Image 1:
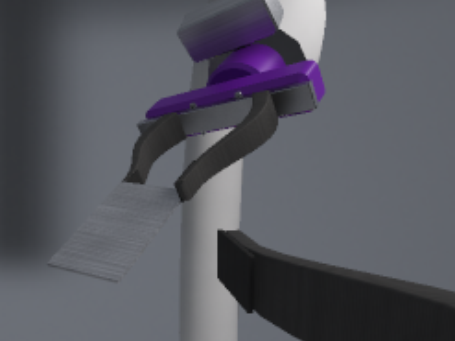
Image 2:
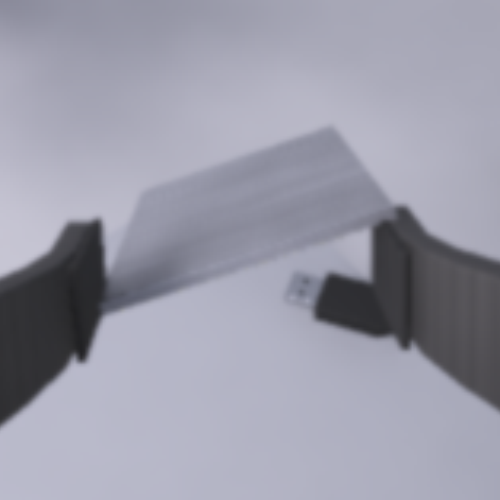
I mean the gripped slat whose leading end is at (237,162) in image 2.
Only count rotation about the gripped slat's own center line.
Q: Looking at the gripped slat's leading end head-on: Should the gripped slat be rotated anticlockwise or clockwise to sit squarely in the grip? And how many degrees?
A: anticlockwise, 16°

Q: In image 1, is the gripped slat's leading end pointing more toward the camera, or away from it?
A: toward

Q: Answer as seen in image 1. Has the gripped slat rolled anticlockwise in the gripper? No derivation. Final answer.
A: no

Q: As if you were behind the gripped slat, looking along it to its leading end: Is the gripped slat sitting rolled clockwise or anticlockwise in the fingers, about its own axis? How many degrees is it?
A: anticlockwise, 16°
